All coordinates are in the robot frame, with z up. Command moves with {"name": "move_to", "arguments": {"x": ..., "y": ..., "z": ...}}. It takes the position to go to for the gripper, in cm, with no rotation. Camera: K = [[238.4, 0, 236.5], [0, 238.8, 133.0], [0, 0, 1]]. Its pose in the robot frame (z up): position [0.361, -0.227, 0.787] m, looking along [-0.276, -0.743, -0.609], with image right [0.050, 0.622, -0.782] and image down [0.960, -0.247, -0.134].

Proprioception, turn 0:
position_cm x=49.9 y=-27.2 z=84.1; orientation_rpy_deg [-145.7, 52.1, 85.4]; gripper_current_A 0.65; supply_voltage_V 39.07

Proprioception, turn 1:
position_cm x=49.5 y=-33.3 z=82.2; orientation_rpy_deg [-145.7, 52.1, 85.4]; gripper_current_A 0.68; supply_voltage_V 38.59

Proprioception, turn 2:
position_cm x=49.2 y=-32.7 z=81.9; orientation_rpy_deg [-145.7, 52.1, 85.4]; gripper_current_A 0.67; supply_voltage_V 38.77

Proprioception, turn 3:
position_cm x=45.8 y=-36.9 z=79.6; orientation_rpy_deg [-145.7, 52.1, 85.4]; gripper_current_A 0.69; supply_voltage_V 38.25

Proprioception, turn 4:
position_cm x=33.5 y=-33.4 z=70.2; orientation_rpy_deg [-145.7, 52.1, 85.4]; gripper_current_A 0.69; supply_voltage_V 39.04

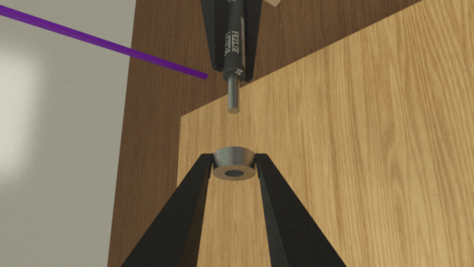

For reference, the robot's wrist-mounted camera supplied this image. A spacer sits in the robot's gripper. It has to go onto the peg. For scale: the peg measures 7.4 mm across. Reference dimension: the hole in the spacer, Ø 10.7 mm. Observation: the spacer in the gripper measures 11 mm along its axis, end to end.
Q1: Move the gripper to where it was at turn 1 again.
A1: {"name": "move_to", "arguments": {"x": 49.5, "y": -33.3, "z": 82.2}}

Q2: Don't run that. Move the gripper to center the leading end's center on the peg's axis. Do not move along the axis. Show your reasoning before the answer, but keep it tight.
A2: Now at x=33.5 y=-33.4 z=70.2
Move by x=-0.1 y=0.5 z=0.4
x: 33.5 - 0.1 = 33.4
y: -33.4 + 0.5 = -32.9
z: 70.2 + 0.4 = 70.6
Answer: {"name": "move_to", "arguments": {"x": 33.4, "y": -32.9, "z": 70.6}}
